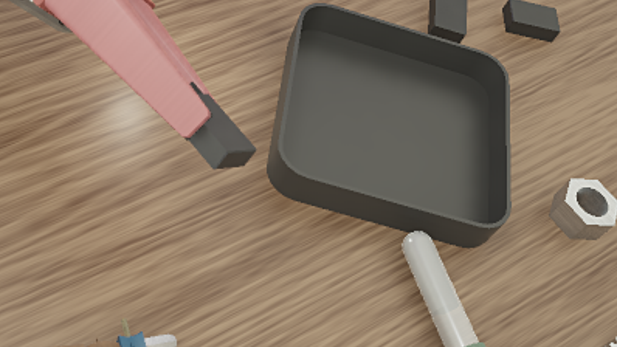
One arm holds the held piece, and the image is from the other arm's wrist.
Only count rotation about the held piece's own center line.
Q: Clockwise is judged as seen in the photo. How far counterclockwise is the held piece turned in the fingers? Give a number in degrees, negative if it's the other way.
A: 19
